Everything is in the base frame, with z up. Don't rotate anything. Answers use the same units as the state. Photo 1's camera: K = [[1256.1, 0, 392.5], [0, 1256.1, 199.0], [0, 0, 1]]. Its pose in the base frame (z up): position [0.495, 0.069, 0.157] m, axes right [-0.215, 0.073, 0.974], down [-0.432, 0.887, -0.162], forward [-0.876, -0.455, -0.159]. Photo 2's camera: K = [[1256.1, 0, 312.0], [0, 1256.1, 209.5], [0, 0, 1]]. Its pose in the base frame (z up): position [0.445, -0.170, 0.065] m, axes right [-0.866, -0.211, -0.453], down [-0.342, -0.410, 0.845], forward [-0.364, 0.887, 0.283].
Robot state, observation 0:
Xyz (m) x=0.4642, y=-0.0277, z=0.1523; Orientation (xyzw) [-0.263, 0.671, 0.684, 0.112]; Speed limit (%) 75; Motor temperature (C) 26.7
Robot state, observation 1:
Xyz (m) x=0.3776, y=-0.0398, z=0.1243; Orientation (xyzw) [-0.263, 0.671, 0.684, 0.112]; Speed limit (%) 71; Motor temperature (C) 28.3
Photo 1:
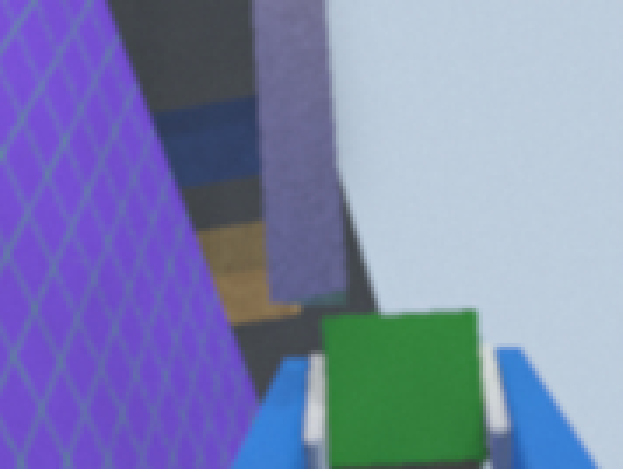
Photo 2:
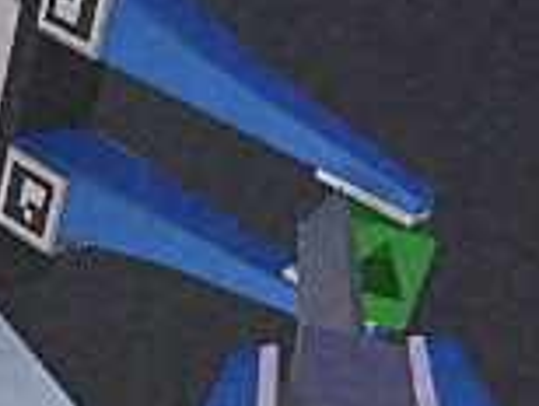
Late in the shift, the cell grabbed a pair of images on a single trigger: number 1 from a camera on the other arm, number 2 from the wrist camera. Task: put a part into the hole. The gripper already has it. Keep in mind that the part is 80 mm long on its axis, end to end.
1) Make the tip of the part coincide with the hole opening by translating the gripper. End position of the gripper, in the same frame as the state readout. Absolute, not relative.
x=0.3655, y=-0.0399, z=0.1311

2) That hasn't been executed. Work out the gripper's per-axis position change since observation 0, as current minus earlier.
x=-0.0866, y=-0.0121, z=-0.0280
